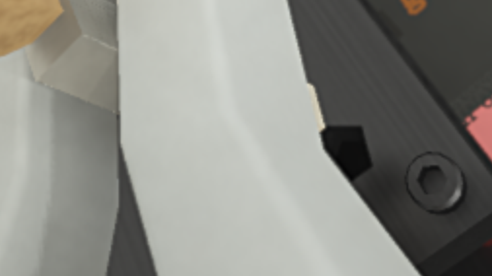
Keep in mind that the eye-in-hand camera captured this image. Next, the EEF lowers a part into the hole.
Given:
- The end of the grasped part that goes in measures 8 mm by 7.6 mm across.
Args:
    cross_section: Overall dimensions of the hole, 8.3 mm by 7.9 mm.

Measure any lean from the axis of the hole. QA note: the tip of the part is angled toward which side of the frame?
Right
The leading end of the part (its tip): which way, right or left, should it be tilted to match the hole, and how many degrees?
Left, 8°
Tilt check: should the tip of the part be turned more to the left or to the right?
left
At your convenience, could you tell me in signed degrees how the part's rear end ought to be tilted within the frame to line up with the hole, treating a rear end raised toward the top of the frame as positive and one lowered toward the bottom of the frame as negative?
+3°
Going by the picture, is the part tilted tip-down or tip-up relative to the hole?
tip-up
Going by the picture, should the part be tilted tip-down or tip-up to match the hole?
tip-down
